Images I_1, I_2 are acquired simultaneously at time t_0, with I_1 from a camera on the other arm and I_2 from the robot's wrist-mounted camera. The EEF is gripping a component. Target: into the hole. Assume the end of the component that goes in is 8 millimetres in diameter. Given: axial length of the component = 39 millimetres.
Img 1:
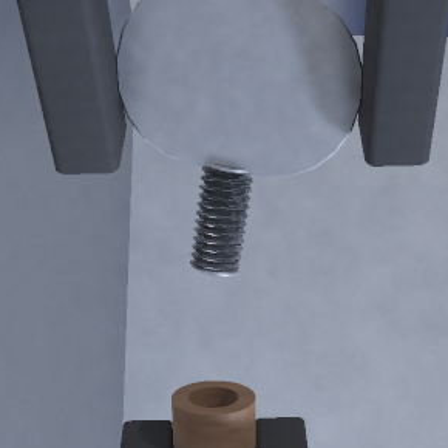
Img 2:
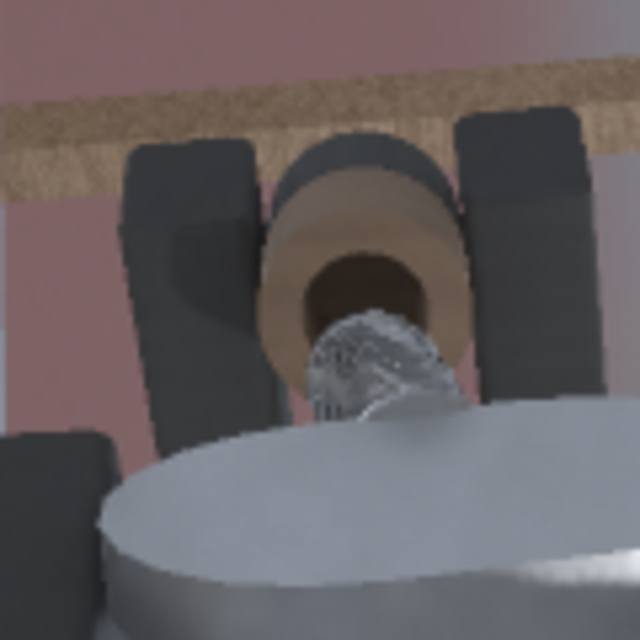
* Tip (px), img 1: (214, 269)
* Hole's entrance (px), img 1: (213, 397)
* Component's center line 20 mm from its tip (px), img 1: (232, 135)
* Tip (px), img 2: (371, 376)
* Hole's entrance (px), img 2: (365, 314)
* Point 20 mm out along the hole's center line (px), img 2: (366, 407)
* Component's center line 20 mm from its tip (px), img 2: (432, 483)
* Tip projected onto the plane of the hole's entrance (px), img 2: (370, 282)
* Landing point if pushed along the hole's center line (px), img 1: (216, 391)

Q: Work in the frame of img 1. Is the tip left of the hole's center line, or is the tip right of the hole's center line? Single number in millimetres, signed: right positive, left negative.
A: +1

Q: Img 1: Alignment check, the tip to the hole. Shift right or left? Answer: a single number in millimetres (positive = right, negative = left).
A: -1

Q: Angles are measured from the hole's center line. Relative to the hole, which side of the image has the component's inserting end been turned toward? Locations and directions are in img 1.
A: Left

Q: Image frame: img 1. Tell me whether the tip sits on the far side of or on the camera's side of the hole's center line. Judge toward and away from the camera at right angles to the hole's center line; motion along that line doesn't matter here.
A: Far side

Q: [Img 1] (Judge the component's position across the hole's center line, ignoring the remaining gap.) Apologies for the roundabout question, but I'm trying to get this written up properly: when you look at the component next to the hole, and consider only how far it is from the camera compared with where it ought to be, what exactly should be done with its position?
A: Move it closer to the camera
